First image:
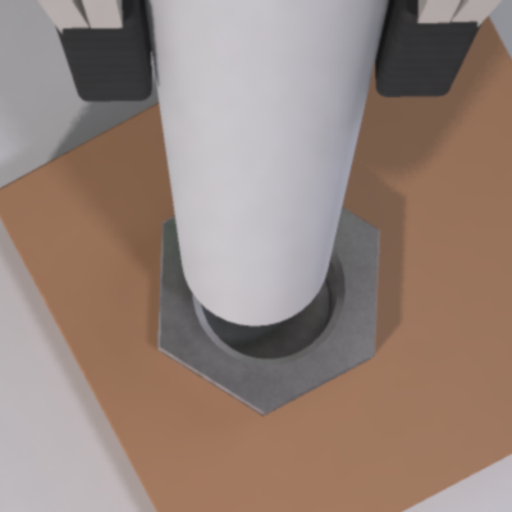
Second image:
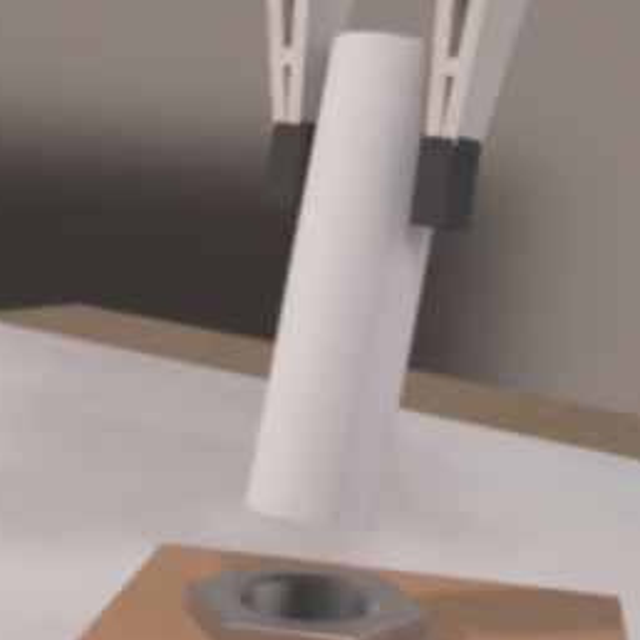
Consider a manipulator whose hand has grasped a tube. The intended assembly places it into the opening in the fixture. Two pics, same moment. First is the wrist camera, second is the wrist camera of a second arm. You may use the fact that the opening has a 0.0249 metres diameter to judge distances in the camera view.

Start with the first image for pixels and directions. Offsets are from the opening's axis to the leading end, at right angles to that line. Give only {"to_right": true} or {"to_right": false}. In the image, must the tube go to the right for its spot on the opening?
{"to_right": true}

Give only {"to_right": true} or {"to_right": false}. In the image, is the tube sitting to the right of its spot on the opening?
{"to_right": false}

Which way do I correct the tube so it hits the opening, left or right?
right

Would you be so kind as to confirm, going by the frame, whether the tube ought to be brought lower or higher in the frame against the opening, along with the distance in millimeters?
Lower, 3.2 mm

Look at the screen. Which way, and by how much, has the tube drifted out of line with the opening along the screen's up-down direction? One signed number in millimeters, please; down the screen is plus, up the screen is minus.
-3.2 mm

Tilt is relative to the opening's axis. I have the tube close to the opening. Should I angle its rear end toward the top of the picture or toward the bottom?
Bottom

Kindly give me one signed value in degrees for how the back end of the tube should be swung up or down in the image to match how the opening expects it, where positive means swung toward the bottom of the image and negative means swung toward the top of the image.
+12°
